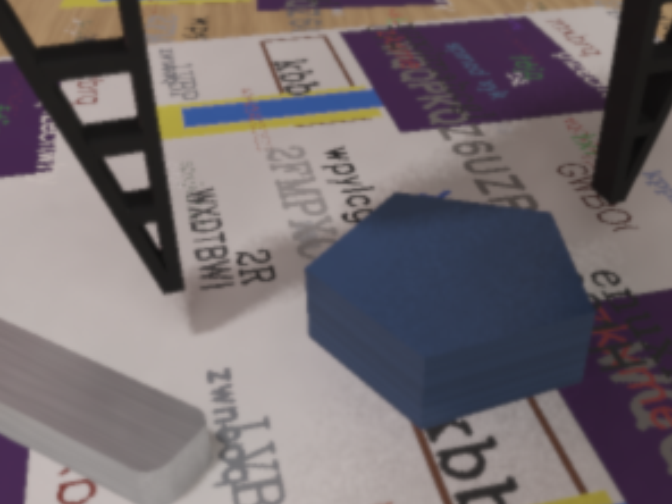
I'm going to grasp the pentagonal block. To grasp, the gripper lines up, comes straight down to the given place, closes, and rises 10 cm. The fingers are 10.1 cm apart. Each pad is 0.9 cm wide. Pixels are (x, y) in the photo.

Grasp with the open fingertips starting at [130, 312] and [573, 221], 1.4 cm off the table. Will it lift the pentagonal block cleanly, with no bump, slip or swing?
Yes.
